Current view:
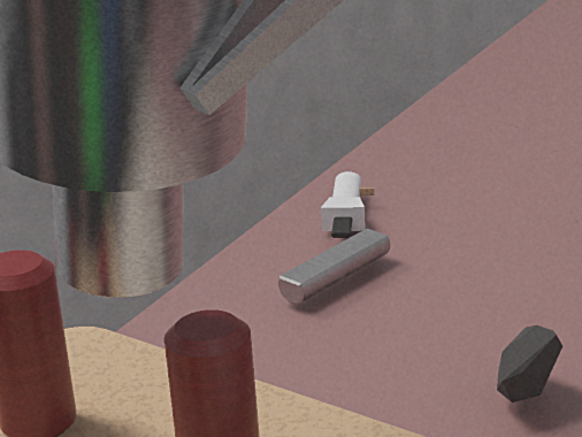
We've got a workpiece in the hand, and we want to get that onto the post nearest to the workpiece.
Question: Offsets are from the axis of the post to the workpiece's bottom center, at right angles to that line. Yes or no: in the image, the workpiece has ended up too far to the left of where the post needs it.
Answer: Yes
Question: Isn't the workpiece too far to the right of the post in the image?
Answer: No
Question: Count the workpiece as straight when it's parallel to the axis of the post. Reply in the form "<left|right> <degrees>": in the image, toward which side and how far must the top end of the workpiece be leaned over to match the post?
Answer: left 5
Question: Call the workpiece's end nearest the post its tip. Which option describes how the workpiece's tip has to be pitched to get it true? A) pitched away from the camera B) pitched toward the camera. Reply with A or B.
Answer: B
